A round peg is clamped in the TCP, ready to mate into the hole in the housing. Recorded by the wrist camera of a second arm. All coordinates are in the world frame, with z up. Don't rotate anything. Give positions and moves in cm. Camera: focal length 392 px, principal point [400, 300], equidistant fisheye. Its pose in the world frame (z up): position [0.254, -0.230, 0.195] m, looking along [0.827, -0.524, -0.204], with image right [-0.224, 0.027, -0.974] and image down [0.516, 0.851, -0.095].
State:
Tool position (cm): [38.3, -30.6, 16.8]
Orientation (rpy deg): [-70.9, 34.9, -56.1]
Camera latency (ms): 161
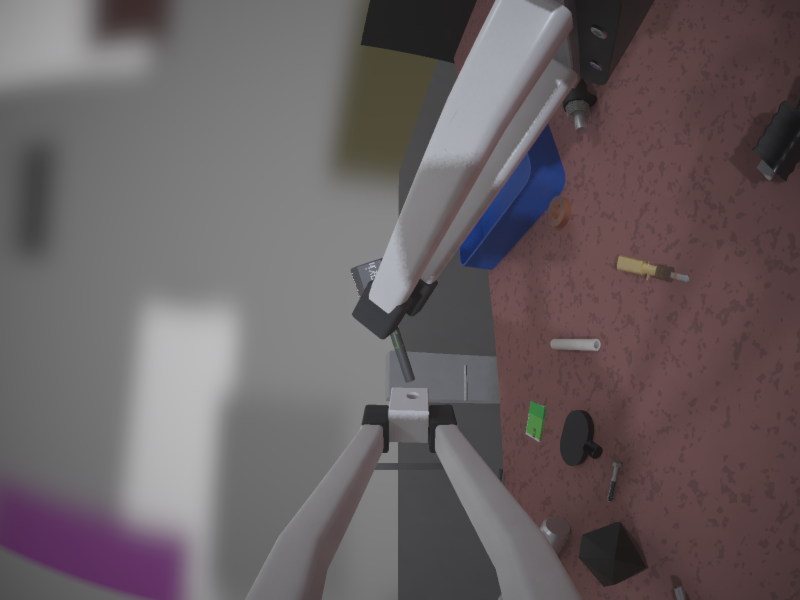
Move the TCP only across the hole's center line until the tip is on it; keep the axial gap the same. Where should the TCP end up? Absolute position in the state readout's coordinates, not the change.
[38.4, -30.8, 16.6]
